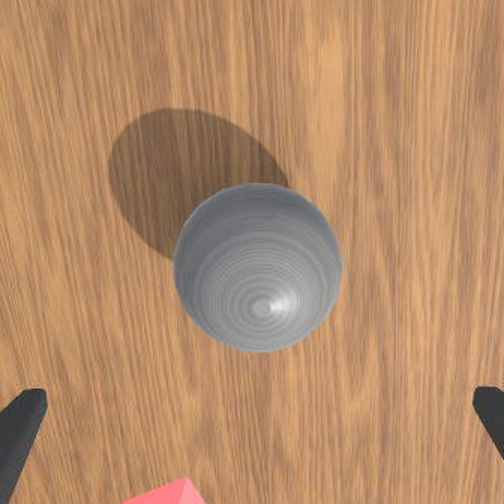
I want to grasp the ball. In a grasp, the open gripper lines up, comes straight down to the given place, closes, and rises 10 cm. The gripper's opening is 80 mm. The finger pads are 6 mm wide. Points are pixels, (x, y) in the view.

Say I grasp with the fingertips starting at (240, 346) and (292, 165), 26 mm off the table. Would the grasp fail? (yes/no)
no
